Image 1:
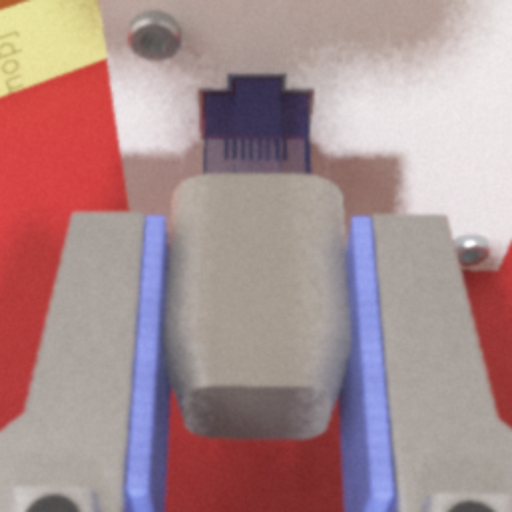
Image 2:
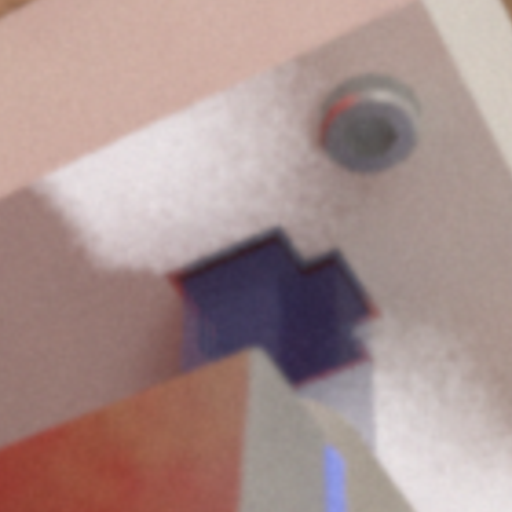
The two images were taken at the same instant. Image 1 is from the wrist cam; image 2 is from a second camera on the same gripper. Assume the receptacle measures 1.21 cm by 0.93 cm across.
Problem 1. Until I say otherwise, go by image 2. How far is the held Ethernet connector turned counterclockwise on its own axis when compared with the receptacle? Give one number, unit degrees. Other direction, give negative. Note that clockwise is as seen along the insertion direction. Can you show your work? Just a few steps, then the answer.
Across its tip, its midline runs from [214, 343] to [337, 294]
Matched to the receptacle, that would run from [214, 343] to [337, 294]
So it's rolled about 0°
Answer: 0

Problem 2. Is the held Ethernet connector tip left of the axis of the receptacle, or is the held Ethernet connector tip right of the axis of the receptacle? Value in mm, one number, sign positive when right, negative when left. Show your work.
Tip at [274, 319], receptacle at [271, 317]
Gap along the axis ≈ 0.2 mm
Pushed straight in, it lands at [274, 317]
Its miss has a component of 3.4 px right
Scale that way ≈ 15.74 px/mm
Offset = 3.4 / 15.74 = 0.2 mm
Answer: 0.2

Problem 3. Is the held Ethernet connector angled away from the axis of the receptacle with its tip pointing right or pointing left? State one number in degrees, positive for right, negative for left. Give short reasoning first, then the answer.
Tip at [274, 319]
10 mm back along its center line: [276, 439]
If it were straight, that would be at [275, 440]
The difference has a component of 0.3 px right
At about 16.55 px/mm, that's 0.3 / 16.55 = 0.0 mm
Its back end leans asin(0.0 / 10) = 0° that way
Answer: 0
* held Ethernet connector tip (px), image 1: [256, 114]
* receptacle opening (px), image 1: [255, 114]
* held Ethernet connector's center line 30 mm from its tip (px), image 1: [256, 333]
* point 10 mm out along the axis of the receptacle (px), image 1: [255, 180]
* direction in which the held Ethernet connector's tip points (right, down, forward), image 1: [0.03, -0.86, 0.52]
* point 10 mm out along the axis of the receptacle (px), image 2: [272, 438]
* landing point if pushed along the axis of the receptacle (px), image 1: [256, 113]

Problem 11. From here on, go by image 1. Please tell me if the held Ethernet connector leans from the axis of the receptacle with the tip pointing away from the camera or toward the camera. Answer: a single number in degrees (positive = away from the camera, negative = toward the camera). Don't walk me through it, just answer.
0

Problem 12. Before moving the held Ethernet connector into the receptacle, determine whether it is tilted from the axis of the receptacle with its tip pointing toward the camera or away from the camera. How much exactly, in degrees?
0 deg
